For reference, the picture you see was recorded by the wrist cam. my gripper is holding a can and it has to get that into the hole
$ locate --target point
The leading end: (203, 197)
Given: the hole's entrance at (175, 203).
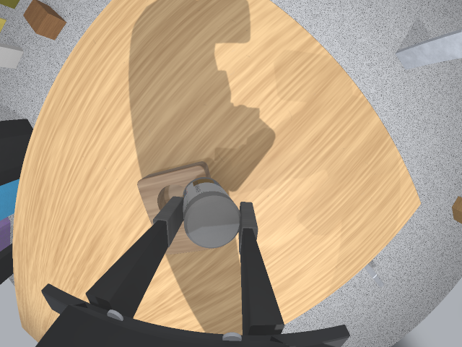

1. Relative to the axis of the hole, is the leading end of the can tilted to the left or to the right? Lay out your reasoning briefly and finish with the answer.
Leading end at (203, 197)
50 mm back along its center line: (211, 218)
If it were straight, that would be at (192, 221)
The difference has a component of 18.8 px to the right
At about 1.44 px/mm, that's 18.8 / 1.44 = 13.1 mm
Its rear end leans asin(13.1 / 50) = 15° that way, so its leading end points to the left
=> Left

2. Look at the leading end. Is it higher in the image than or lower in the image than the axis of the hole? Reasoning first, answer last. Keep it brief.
Leading end at (203, 197), hole at (175, 203)
Gap along the axis ≈ 9.7 mm
Pushed straight in, it lands at (204, 193)
Its miss has a component of 11.0 px toward the top of the picture
Scale that way ≈ 0.95 px/mm
Offset = 11.0 / 0.95 = 11.6 mm
=> Higher
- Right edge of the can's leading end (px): (221, 195)
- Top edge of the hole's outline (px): (174, 184)
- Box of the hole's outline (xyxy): [157, 184, 195, 221]
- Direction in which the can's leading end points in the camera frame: [-0.24, -0.19, 0.95]
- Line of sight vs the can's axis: 19°
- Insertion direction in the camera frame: [0.02, -0.23, 0.97]
